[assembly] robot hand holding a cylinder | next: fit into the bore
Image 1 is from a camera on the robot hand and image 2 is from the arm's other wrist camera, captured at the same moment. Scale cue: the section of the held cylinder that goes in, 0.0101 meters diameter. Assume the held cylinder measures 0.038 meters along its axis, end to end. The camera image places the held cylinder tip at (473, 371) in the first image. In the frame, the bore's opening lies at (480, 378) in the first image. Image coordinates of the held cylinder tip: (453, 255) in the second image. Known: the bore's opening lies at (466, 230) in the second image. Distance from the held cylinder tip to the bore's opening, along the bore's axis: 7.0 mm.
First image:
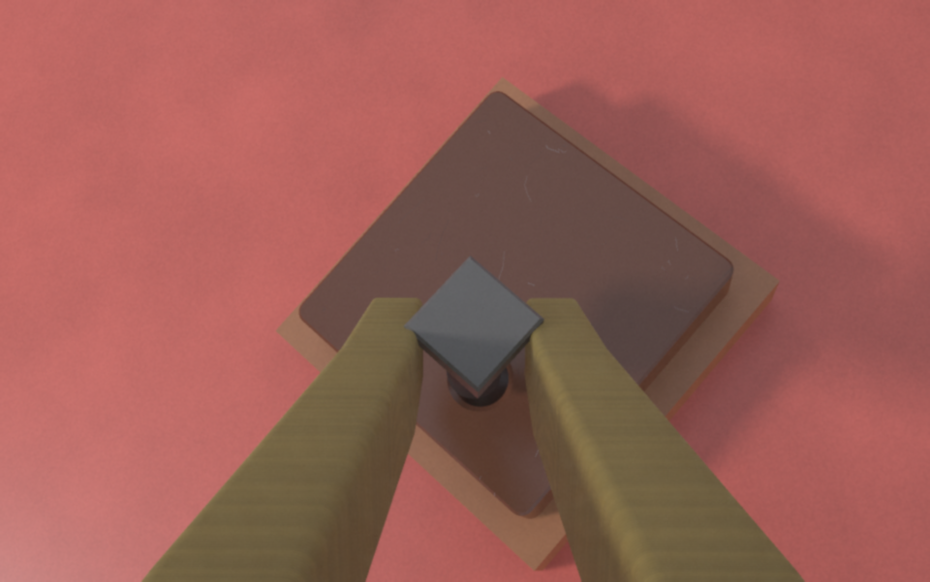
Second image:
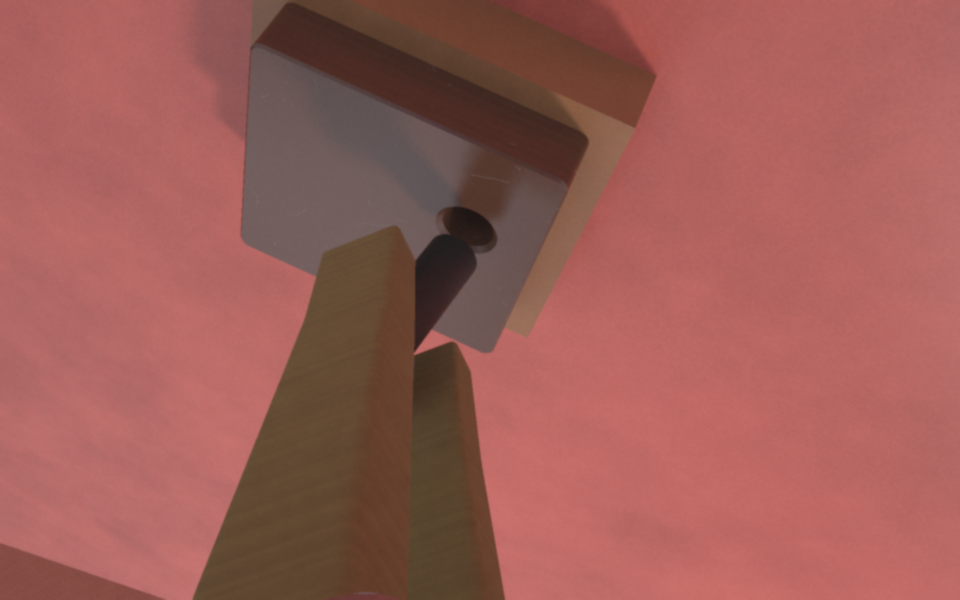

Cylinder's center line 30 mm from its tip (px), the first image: (474, 333)
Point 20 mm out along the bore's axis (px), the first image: (460, 357)
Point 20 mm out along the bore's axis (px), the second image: (427, 306)
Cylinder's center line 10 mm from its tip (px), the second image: (428, 287)
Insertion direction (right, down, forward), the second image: [0.35, -0.74, 0.57]
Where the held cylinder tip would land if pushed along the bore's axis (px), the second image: (466, 230)
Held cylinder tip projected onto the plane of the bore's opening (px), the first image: (480, 378)
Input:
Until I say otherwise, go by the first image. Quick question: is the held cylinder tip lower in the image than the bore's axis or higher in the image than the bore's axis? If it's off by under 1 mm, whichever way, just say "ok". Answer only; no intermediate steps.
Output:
ok
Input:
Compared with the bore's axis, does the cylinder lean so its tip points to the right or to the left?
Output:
Left
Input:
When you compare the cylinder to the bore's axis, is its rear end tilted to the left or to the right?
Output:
Right
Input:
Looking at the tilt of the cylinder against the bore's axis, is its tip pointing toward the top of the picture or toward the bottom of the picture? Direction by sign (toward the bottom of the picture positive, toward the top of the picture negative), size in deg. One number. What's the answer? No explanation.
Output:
0.5
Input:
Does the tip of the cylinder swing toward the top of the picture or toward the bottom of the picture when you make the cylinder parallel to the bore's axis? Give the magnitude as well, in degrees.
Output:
Up, 0.5°
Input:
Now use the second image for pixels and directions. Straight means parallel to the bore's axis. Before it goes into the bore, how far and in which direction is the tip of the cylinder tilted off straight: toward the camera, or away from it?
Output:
6.6° away from the camera
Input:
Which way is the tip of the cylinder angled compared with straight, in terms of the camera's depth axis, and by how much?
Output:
Away from the camera, 6.6°
